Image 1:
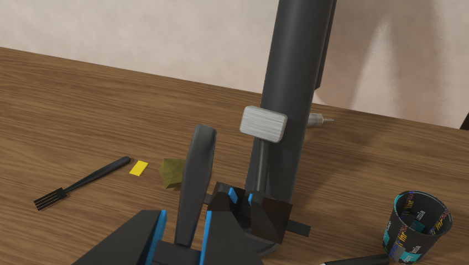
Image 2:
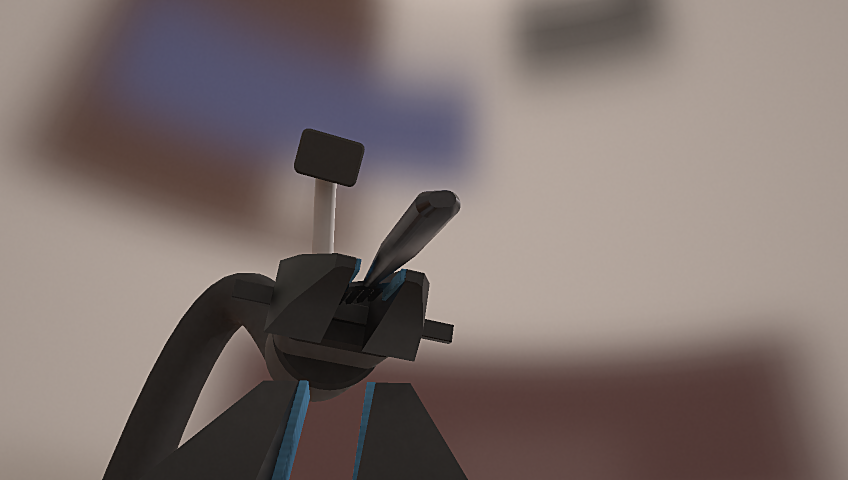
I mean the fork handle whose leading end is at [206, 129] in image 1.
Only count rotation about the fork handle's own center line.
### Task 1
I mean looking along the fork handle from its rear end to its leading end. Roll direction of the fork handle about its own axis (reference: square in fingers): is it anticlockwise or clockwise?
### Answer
clockwise
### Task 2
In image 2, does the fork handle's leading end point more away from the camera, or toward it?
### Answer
toward
